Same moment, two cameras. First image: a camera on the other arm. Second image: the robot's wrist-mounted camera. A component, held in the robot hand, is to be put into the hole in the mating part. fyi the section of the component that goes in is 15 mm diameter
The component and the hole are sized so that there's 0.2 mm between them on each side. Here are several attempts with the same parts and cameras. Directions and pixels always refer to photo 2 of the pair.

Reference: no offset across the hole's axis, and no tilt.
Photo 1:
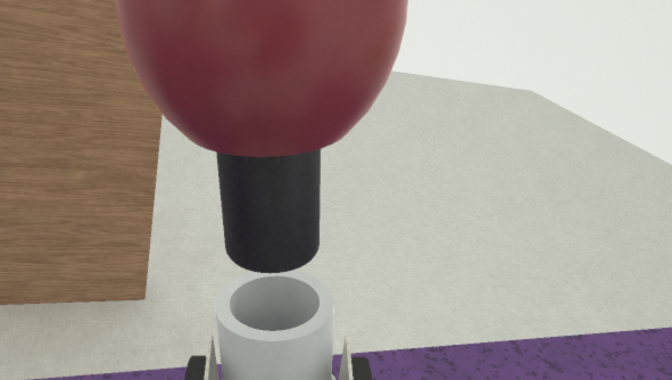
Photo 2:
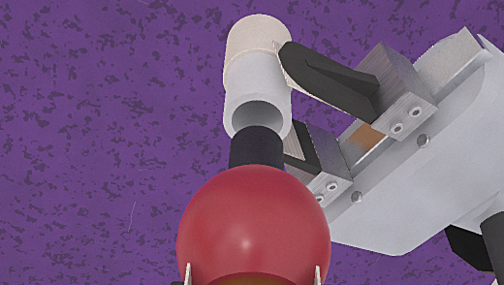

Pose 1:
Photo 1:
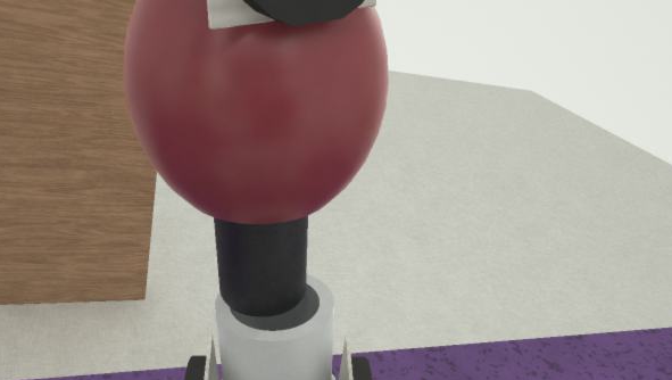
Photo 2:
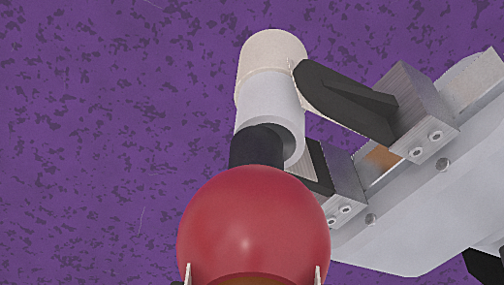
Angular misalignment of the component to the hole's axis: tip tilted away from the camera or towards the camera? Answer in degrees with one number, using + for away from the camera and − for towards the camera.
0

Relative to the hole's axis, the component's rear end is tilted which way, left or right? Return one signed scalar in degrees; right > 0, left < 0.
2

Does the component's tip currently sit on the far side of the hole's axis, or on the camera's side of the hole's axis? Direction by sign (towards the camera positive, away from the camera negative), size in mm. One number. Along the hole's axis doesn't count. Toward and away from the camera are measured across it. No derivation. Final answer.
0

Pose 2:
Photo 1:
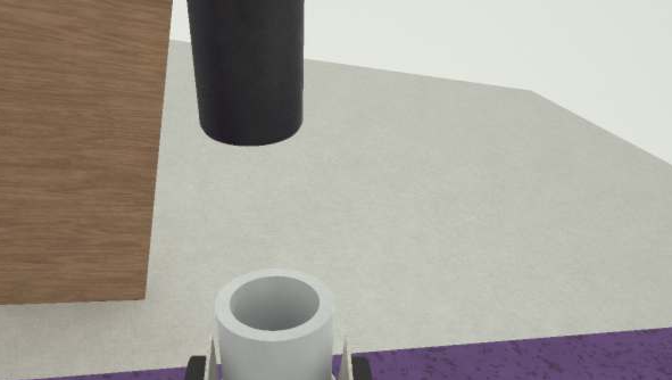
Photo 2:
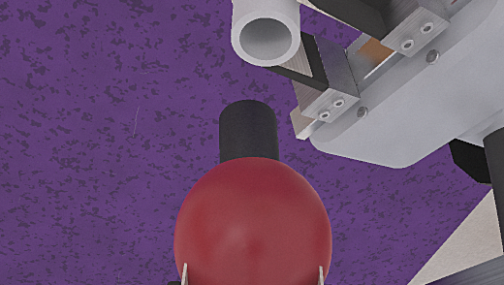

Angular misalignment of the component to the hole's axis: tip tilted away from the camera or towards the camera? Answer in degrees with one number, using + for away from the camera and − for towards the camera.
-2

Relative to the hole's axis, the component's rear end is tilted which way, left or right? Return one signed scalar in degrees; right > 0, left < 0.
4

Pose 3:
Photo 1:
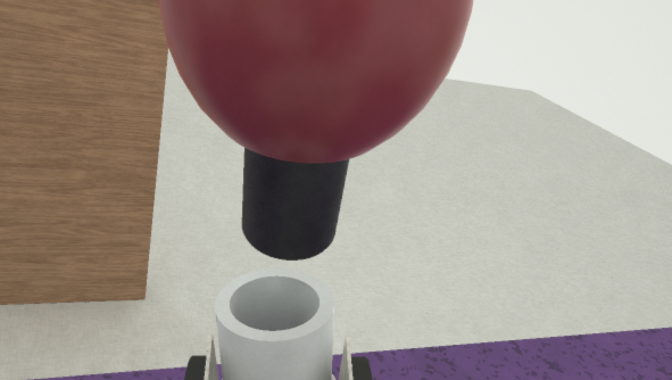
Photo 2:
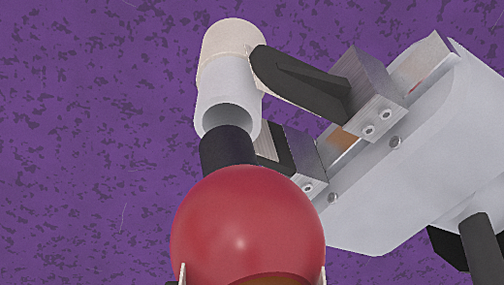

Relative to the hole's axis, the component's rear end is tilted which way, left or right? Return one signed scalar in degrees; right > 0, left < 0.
12

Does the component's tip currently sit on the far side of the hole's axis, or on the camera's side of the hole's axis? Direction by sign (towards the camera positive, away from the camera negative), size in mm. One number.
3
